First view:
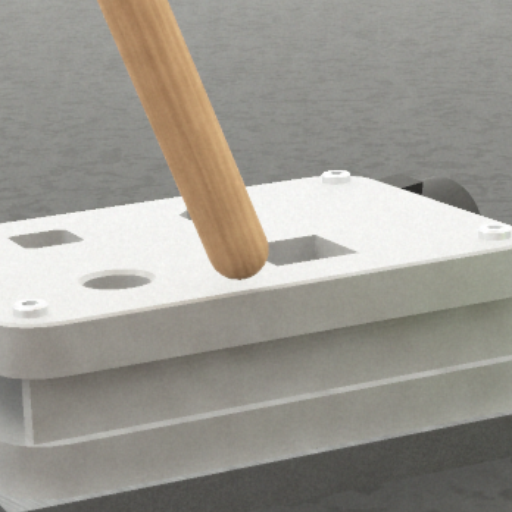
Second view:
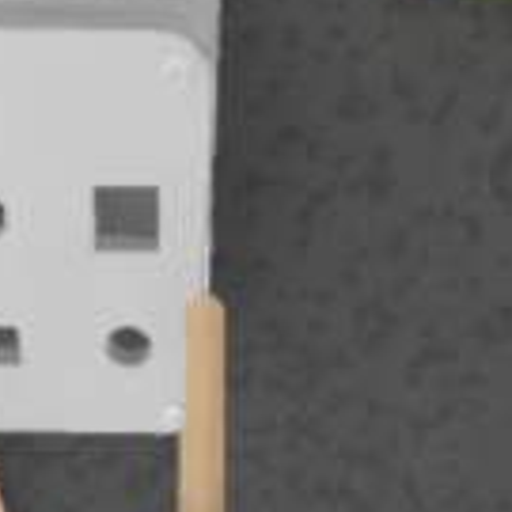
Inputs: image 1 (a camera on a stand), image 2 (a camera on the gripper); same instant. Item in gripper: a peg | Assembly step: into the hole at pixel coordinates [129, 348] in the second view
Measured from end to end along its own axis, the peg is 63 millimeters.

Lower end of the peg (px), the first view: (248, 274)
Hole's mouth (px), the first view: (116, 279)
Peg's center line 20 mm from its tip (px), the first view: (189, 133)
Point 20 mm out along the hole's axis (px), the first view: (107, 127)
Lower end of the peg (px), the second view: (204, 300)
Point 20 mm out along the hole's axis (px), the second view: (123, 404)
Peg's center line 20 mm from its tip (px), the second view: (203, 386)
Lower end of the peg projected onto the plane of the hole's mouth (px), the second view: (204, 295)
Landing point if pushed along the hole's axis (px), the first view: (249, 290)
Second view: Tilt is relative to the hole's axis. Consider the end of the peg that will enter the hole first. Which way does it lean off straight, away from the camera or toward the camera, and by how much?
Toward the camera, 21°
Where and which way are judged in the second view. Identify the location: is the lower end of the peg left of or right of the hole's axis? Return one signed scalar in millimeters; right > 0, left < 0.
+14.0
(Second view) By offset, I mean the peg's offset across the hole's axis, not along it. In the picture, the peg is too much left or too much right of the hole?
Too much right
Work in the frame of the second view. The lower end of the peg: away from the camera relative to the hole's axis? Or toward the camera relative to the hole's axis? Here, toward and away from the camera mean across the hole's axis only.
Toward
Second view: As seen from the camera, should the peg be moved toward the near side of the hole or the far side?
far
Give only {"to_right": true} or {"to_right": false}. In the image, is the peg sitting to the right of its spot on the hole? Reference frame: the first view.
{"to_right": true}
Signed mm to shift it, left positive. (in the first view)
16.6 mm
